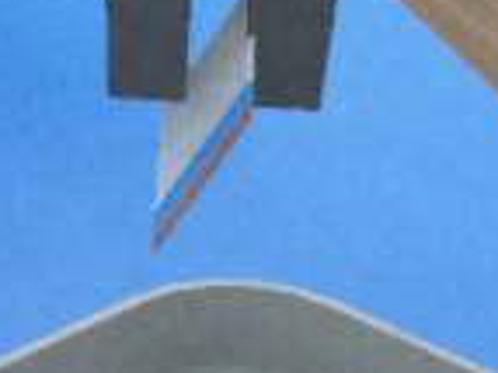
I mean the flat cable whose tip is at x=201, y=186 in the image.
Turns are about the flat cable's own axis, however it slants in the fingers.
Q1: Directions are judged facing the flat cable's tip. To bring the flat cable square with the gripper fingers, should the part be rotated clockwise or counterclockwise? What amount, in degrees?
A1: counterclockwise, 28°

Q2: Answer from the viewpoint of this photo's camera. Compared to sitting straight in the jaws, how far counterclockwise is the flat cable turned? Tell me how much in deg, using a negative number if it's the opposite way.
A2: -28

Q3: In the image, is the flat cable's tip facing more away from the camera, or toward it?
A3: toward
